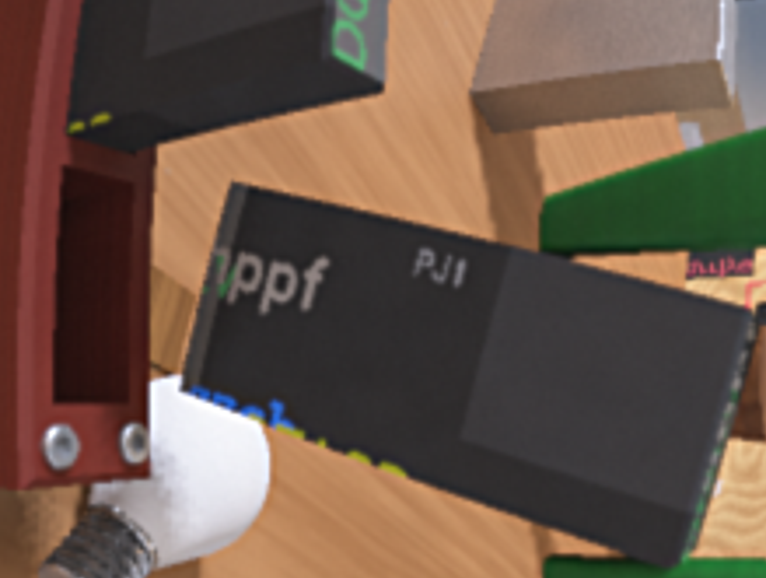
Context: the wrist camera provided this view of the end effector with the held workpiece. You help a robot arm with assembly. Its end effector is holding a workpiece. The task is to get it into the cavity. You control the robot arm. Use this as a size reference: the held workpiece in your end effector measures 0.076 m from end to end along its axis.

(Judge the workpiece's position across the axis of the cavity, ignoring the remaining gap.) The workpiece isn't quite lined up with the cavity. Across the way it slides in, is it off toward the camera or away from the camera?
away
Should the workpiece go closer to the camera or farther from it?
Closer
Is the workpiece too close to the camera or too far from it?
Too far
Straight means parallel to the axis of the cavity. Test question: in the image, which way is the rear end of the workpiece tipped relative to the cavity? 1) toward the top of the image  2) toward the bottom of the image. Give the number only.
2
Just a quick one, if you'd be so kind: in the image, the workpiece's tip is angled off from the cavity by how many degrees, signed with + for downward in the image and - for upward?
-18°
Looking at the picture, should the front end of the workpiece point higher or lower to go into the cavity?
lower
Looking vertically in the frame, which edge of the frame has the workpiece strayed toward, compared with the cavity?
The bottom edge
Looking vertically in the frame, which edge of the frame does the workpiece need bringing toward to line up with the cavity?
The top edge
